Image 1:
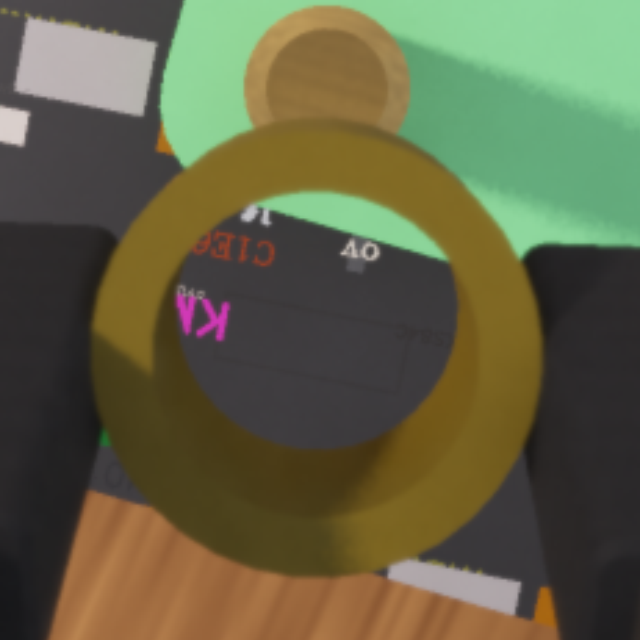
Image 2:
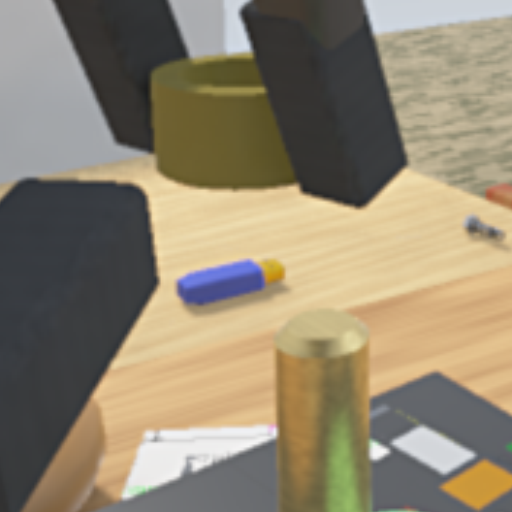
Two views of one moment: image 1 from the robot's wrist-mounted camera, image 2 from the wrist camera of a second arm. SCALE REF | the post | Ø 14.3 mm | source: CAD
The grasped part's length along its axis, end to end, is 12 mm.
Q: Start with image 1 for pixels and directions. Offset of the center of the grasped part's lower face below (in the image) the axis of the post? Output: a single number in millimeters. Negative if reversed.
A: 12.9
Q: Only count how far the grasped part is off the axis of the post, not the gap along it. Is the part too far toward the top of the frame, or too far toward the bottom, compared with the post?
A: Too far toward the bottom
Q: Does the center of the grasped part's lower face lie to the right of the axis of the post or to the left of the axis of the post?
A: left
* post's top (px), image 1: (326, 89)
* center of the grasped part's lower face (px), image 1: (316, 310)
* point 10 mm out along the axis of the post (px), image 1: (326, 94)
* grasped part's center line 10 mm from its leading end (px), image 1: (315, 345)
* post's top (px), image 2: (321, 323)
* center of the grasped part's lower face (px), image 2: (251, 161)
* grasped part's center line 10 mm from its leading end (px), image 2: (249, 89)
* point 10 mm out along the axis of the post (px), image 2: (320, 261)
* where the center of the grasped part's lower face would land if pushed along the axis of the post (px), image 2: (257, 356)
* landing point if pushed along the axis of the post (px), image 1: (319, 242)
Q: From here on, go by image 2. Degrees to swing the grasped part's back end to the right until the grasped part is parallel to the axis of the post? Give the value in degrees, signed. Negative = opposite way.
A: 0
